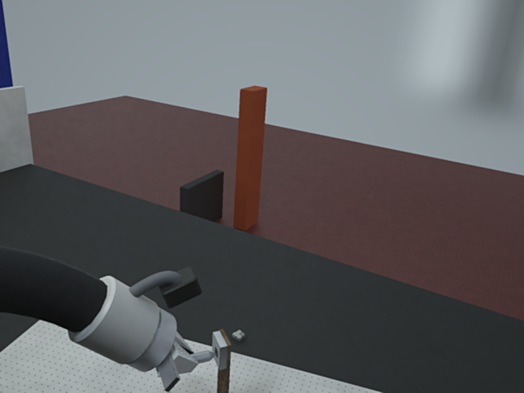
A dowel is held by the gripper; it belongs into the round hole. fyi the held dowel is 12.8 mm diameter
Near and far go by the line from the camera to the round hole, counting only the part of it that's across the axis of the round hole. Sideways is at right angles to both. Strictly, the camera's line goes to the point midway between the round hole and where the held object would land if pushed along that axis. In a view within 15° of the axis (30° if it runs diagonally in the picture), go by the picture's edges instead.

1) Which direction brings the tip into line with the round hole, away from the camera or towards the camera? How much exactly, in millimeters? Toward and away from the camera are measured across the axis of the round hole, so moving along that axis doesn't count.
Hard to tell from this view: probably between 15.0 mm towards and 5.0 mm away. I'd look again from closer, or from another side.
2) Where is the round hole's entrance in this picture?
(216, 352)
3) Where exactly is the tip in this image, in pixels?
(214, 354)
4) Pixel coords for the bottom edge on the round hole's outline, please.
(217, 357)
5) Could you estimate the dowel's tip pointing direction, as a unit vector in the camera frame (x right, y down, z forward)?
[0.92, -0.09, 0.38]
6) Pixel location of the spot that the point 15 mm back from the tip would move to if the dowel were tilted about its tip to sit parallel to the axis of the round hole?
(202, 357)
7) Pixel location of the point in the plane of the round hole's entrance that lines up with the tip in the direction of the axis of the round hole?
(217, 353)
